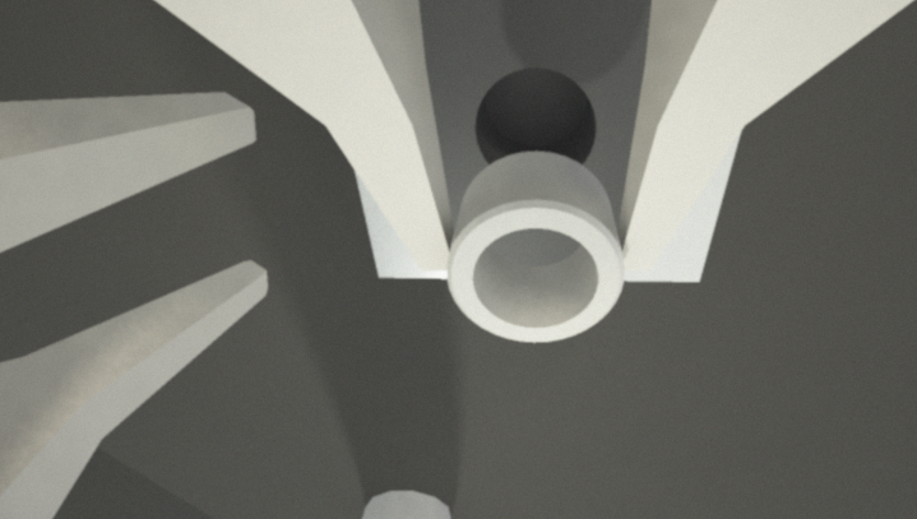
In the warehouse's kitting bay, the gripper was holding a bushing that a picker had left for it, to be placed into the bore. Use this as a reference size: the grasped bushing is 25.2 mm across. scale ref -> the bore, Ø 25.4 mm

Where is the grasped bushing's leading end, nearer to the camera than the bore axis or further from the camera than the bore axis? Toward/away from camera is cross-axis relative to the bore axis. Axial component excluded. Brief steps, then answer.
Leading end at (535, 223), bore at (535, 131)
Gap along the axis ≈ 30.5 mm
Pushed straight in, it lands at (536, 150)
Its miss has a component of 18.5 px further from the camera
Scale that way ≈ 4.54 px/mm
Offset = 18.5 / 4.54 = 4.1 mm
Final answer: Further
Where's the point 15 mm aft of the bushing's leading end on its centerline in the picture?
(535, 278)
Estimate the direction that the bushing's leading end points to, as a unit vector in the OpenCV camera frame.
[0.00, -0.61, 0.79]
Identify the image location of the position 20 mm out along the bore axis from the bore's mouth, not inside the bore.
(535, 173)
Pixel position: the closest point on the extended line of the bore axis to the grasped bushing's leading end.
(535, 201)
